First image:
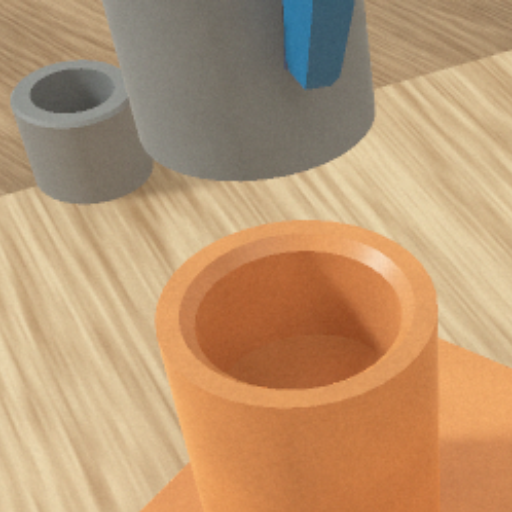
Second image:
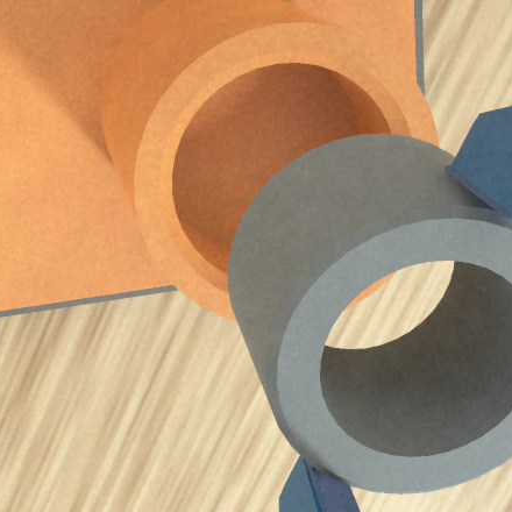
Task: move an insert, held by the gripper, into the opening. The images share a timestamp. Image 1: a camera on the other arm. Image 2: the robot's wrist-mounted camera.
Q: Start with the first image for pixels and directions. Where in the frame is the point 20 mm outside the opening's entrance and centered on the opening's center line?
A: (282, 196)

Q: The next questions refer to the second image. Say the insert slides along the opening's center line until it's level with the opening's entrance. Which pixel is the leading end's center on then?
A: (294, 192)

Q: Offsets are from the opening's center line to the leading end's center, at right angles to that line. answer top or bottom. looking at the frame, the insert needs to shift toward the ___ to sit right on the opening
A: top

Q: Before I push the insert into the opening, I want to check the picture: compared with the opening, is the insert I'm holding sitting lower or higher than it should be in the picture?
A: lower

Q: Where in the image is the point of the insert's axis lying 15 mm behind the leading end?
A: (403, 324)

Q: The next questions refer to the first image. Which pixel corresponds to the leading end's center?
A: (258, 117)

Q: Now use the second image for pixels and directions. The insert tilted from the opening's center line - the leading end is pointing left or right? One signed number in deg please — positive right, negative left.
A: 1

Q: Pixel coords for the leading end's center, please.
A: (363, 266)

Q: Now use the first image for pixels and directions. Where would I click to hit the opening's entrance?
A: (297, 306)

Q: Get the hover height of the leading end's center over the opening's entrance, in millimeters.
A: 32.2

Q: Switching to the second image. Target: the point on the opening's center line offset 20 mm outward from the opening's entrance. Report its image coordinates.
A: (326, 222)

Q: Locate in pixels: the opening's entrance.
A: (288, 181)

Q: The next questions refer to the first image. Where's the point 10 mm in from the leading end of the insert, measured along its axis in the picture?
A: (244, 43)

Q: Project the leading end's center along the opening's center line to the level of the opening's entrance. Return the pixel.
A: (285, 305)

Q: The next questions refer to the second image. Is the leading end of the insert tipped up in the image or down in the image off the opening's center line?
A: Up

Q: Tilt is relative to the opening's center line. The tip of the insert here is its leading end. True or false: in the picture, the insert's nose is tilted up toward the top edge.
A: True

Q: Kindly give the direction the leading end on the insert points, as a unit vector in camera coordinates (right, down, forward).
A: [-0.06, -0.43, 0.90]

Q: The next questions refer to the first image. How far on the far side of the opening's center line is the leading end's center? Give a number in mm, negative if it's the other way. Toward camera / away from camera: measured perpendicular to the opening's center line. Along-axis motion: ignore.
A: 0.5

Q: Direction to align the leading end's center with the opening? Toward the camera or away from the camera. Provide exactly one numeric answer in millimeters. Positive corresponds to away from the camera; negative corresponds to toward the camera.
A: -0.5
